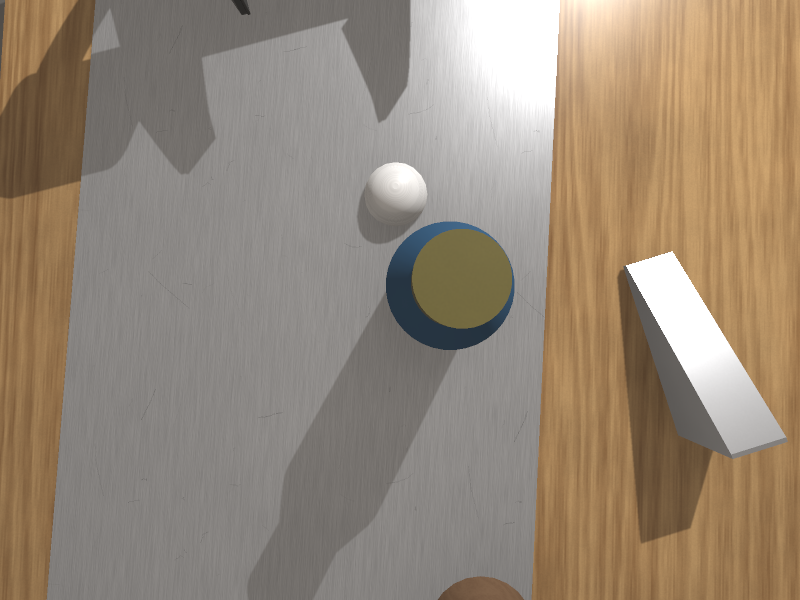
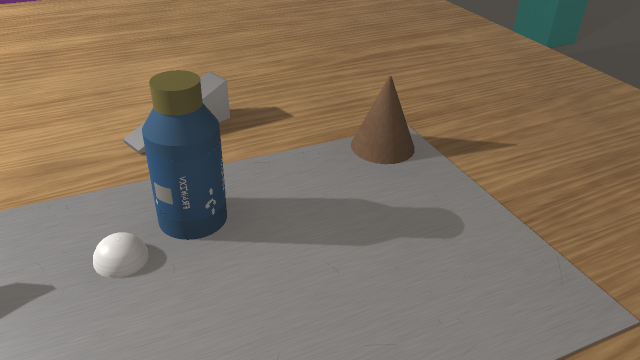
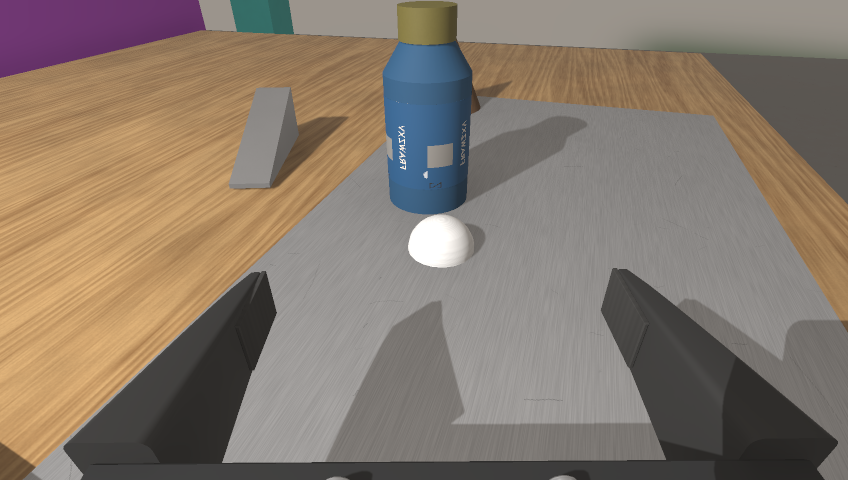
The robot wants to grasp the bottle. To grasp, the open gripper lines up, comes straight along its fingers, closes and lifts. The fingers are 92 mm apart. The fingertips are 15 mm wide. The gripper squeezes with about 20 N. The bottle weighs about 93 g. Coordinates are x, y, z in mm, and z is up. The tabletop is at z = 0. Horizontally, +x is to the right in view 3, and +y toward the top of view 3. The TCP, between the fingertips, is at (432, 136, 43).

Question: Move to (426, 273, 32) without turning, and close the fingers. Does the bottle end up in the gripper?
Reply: Yes.

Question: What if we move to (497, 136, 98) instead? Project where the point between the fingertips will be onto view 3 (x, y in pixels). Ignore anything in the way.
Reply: (755, 85)

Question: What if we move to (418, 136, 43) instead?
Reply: (387, 291)

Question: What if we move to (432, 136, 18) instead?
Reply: (437, 354)
